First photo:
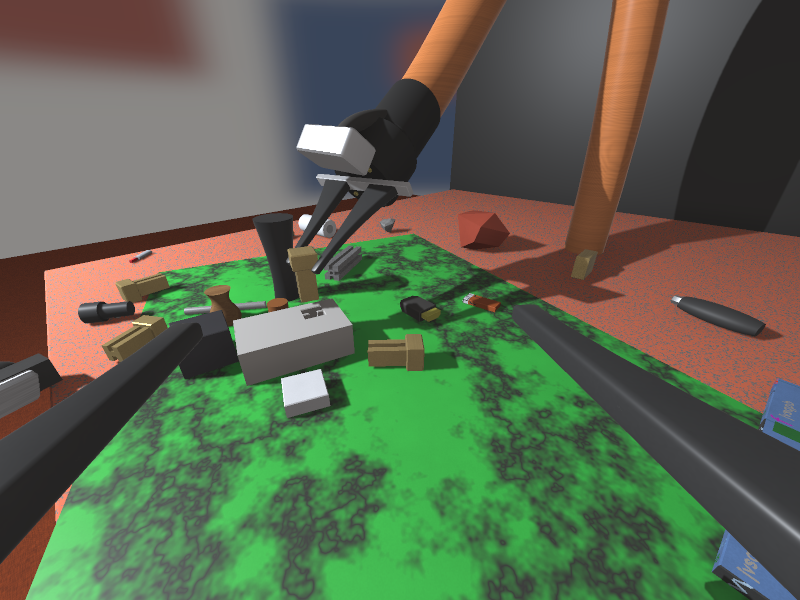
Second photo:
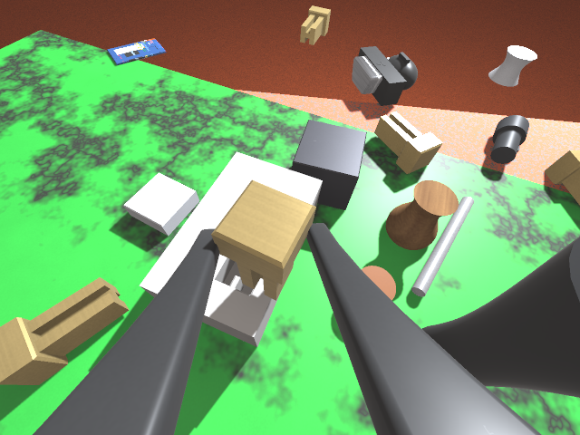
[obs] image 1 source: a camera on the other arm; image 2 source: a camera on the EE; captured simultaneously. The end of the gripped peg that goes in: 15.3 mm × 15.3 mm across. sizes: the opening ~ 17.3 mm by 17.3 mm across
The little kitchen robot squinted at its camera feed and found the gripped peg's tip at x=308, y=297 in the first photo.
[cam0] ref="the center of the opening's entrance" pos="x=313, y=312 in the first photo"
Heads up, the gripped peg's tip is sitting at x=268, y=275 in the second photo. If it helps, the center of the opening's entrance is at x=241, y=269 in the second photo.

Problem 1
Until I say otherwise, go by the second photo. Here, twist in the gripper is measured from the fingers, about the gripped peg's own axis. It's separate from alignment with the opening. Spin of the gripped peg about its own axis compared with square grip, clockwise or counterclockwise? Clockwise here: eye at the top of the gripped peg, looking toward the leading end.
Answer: Clockwise

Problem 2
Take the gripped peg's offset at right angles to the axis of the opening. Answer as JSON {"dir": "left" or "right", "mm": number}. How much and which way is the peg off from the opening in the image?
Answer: {"dir": "right", "mm": 10.9}

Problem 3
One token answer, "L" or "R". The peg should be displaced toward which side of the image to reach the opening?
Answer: L

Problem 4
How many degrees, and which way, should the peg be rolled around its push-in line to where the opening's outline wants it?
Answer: 4.1° counterclockwise.

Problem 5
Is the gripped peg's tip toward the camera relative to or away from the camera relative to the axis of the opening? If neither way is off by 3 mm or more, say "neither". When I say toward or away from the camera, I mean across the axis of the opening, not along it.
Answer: Toward
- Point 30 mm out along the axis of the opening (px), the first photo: x=308, y=281
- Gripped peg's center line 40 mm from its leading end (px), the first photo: x=302, y=255
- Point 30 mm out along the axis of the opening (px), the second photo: x=232, y=237
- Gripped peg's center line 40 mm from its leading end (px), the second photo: x=266, y=226
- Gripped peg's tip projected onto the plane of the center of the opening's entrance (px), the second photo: x=268, y=282
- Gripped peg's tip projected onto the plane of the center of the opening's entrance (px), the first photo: x=310, y=305
